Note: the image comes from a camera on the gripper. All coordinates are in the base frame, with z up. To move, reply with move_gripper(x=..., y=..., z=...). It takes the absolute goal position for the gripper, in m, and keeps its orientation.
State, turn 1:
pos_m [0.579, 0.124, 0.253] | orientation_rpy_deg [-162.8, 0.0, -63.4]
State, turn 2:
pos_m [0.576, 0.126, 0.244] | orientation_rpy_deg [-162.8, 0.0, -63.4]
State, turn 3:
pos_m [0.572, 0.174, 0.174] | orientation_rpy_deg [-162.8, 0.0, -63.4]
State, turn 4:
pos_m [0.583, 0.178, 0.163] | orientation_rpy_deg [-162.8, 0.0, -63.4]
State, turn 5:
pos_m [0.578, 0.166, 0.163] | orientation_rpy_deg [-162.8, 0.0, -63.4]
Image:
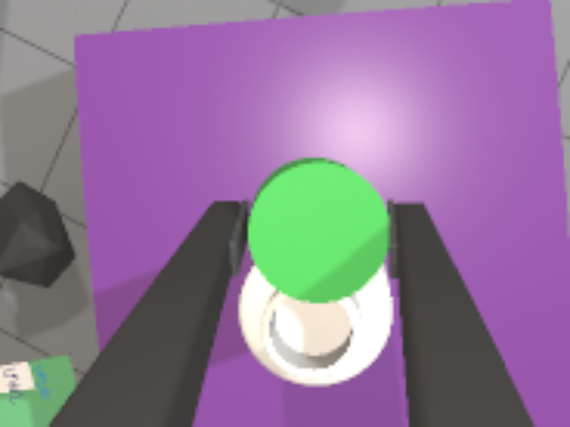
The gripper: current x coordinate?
0.578

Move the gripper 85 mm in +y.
move_gripper(x=0.578, y=0.251, z=0.163)

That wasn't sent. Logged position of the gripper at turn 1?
[0.579, 0.124, 0.253]
